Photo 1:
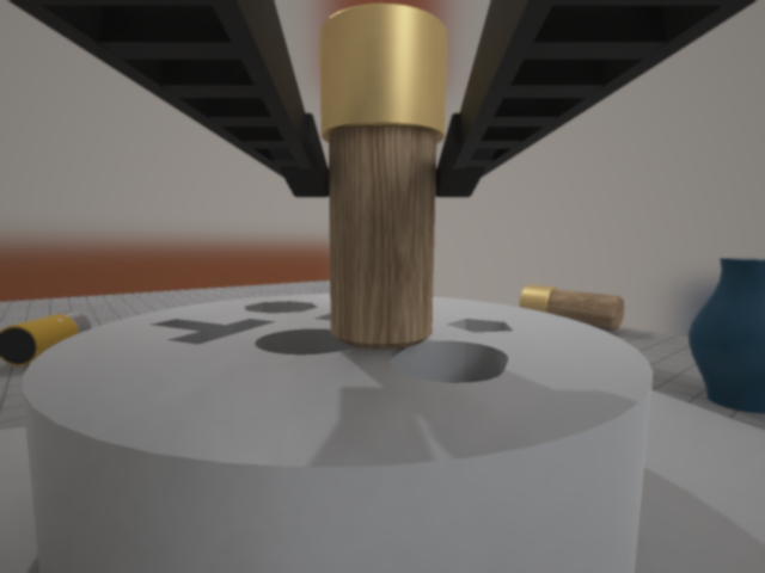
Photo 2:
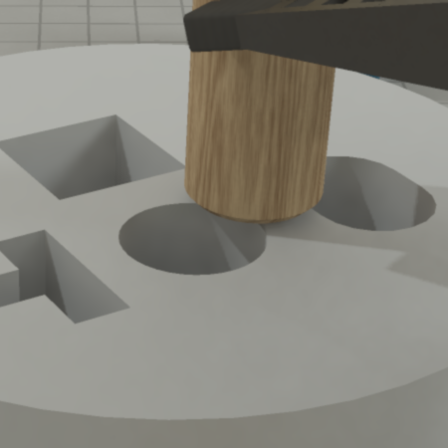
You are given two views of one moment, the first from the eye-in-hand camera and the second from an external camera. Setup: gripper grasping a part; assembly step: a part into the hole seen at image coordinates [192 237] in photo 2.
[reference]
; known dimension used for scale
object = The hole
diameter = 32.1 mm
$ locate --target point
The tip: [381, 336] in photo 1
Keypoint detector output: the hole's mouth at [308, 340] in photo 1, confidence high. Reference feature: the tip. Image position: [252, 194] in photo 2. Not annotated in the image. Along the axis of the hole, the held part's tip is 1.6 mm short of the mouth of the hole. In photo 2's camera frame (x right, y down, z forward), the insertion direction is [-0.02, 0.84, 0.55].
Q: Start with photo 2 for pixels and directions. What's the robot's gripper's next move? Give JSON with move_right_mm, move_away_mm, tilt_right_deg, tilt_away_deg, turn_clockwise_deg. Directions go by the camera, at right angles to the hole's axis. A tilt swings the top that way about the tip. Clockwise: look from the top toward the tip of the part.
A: {"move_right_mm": -12.7, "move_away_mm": -18.6, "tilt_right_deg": -1, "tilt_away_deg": 1, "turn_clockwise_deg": 0}
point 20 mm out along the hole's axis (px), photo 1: [308, 276]
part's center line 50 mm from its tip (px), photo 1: [382, 169]
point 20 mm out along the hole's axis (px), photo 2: [196, 153]
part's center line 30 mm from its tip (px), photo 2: [262, 69]
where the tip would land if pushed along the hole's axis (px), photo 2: [252, 200]
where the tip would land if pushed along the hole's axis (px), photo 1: [381, 341]
